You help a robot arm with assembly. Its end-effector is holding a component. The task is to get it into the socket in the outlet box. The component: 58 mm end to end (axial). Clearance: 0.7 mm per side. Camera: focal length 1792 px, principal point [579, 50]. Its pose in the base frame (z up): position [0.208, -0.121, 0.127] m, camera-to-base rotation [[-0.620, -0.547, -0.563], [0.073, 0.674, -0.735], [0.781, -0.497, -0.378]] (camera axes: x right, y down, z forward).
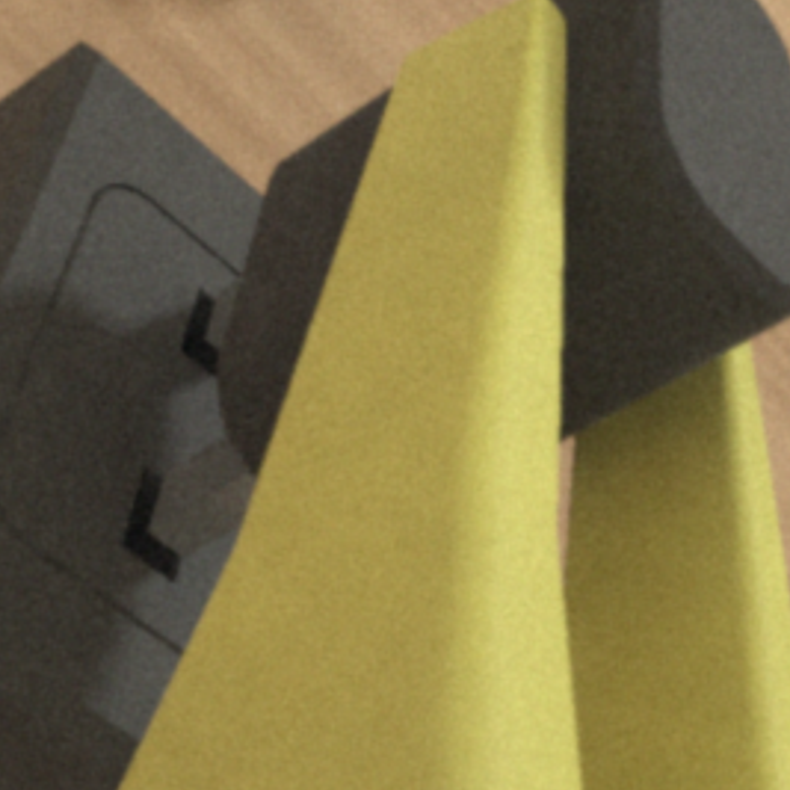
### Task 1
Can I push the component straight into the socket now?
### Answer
Yes. It's lined up and straight, so guide it straight in.
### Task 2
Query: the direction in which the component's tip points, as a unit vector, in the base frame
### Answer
[-0.01, 0.00, -1.00]
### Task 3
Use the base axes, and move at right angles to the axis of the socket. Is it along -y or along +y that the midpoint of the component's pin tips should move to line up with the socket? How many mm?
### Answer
0.2 mm +y
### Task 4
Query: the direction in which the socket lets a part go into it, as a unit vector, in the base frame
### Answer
[0.00, 0.00, -1.00]
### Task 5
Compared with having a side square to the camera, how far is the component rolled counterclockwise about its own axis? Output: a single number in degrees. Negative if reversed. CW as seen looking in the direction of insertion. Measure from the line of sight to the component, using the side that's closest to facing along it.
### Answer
32
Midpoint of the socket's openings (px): [187, 424]
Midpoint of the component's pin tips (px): [199, 417]
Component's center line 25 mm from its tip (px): [410, 289]
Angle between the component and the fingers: 89°
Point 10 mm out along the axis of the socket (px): [269, 376]
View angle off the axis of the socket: 51°
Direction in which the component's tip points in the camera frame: [-0.77, 0.50, 0.39]
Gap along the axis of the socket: 1.2 mm
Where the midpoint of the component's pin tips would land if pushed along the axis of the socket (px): [189, 423]
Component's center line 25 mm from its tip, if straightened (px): [412, 290]
